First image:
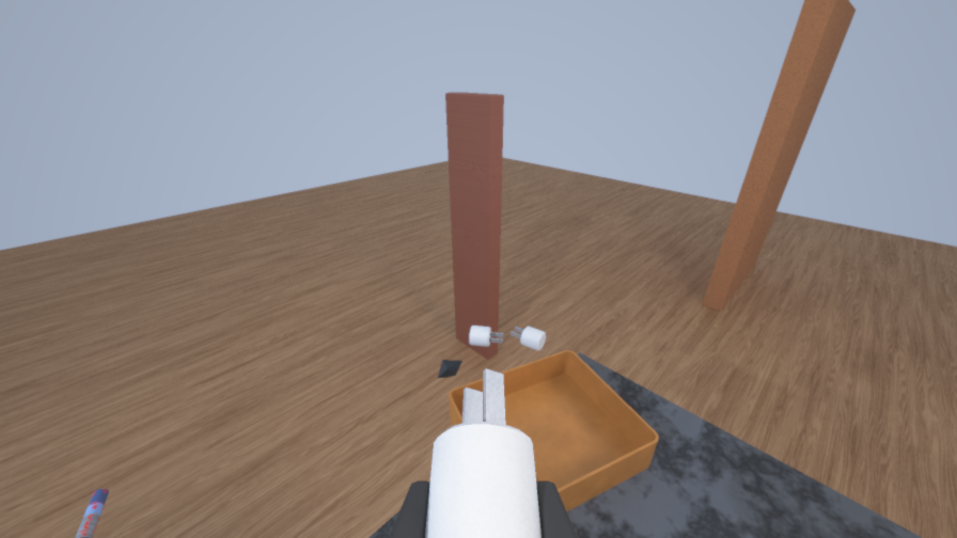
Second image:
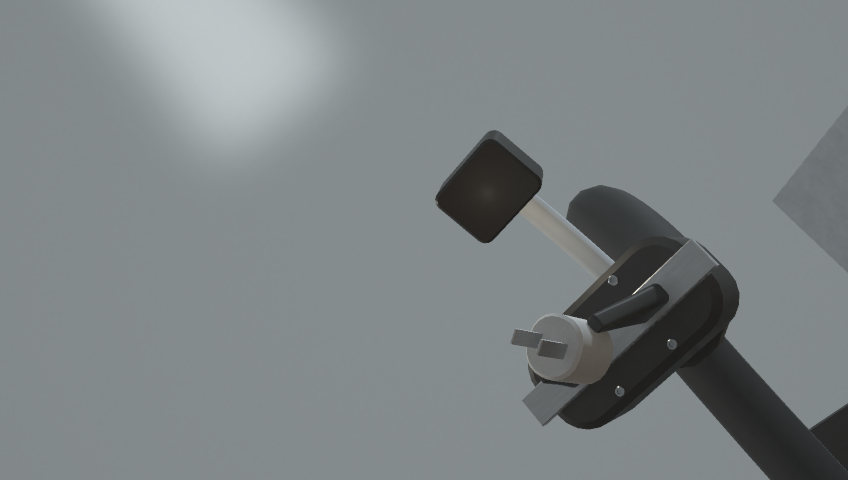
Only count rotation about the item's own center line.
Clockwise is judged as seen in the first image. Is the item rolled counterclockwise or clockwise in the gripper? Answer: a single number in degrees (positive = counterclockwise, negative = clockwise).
-30.0
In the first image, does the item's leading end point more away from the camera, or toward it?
away
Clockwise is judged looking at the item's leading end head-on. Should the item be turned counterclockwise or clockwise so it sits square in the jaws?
clockwise
